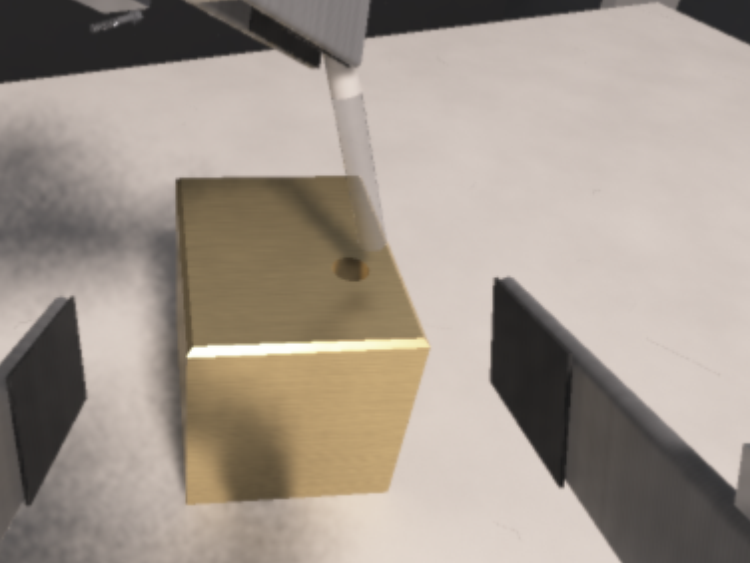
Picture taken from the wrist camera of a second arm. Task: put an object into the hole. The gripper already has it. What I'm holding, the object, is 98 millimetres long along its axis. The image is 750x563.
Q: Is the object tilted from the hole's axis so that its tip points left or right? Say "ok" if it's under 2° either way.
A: Right
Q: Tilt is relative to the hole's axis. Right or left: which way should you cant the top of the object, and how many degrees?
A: Right, 18 degrees
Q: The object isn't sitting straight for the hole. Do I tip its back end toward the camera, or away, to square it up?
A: Toward
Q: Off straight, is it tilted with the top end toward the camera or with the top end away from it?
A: Top away
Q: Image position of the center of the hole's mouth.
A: [350, 269]
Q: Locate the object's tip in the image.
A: [373, 245]
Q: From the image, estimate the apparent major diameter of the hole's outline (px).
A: 38
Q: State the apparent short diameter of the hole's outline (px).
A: 23
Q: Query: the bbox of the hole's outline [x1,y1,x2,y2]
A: [332, 257, 369, 281]
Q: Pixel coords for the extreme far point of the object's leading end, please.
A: [374, 238]
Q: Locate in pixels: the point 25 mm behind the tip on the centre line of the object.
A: [360, 171]
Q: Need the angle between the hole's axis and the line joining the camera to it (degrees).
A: 52
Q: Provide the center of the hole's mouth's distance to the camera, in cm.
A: 24.3 cm
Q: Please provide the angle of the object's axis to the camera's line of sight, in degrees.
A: 60
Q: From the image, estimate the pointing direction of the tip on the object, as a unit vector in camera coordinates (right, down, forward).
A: [0.23, 0.84, 0.50]
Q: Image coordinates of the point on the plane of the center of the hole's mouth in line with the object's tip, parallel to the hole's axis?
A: [367, 275]
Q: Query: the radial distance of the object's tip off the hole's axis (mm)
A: 6
